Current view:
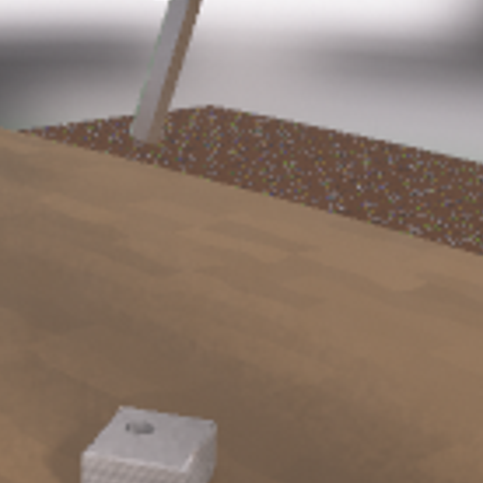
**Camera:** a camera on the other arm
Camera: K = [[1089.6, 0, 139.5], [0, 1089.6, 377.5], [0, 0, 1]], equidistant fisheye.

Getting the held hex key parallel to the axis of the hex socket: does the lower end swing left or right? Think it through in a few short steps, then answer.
Lower end at (143, 139)
30 mm back along its center line: (180, 17)
If it were straight, that would be at (145, 11)
The difference has a component of 35.1 px right
At about 4.44 px/mm, that's 35.1 / 4.44 = 7.9 mm
Its top leans asin(7.9 / 30) = 15° that way, so its lower end points left
Final answer: Right

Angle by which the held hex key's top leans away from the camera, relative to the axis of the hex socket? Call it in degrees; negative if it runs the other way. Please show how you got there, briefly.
If it were straight, the held hex key would be seen about 79° from end-on
It's seen about 76° from end-on
Its top leans 79 - 76 = 3° towards the camera, so its lower end points away from the camera
Final answer: -3
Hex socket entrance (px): (140, 428)
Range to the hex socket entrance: 28.0 cm

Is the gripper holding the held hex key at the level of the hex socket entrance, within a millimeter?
No
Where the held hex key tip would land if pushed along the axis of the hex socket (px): (138, 430)
